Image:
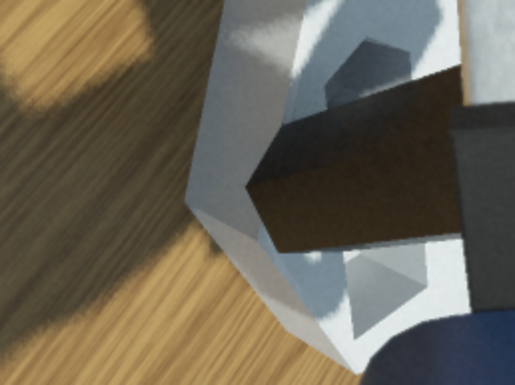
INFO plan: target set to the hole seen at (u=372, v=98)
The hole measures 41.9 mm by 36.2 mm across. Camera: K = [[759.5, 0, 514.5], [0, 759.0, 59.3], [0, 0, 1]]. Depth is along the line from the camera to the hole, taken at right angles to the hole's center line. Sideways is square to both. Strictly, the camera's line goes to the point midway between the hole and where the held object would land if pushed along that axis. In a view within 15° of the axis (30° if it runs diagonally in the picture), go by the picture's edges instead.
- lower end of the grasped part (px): (312, 189)
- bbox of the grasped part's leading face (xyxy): [249, 126, 369, 253]
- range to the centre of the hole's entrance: 25.0 cm
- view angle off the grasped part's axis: 31°
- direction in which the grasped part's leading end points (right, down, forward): [-0.70, 0.23, 0.67]
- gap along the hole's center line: 9 mm
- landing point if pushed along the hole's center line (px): (293, 180)
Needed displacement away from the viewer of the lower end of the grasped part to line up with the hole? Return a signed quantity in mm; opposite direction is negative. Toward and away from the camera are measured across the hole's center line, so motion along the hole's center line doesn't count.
+17
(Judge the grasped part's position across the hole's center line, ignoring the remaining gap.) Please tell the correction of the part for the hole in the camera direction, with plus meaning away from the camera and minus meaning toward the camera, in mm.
+17 mm
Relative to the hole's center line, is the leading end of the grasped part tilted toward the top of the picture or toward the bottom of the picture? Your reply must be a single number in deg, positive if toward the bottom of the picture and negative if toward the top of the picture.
+20
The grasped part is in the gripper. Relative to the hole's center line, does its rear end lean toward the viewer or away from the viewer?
toward
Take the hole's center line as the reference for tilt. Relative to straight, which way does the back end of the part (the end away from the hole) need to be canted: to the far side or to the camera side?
Far side
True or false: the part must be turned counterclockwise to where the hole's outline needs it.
False
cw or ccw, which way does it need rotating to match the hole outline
cw
